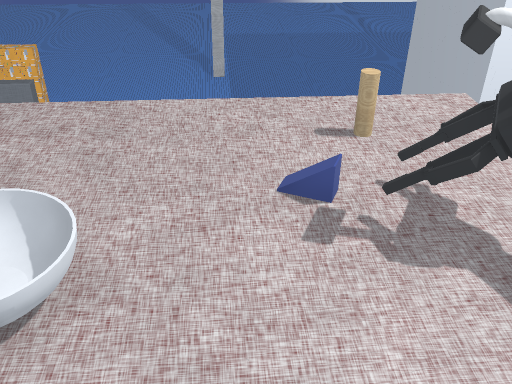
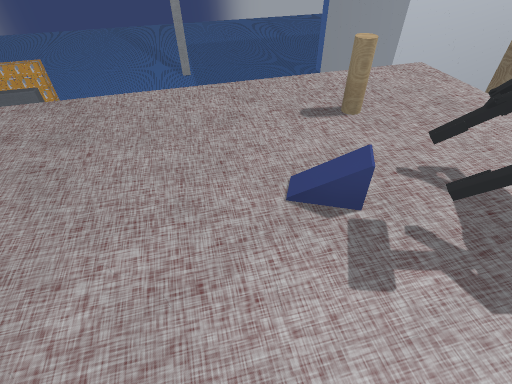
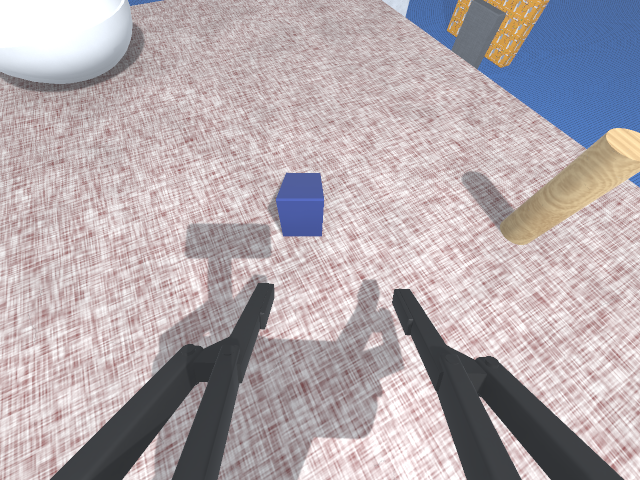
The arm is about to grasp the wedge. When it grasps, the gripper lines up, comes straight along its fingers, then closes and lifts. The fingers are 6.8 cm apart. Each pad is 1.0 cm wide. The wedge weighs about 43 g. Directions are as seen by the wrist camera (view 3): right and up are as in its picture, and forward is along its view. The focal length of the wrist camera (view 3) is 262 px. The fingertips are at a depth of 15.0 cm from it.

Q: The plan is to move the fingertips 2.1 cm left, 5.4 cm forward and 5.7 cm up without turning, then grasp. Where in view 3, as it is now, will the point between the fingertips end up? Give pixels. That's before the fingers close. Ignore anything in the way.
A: (302, 205)

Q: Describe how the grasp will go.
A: It's held firmly, and lifts cleanly.
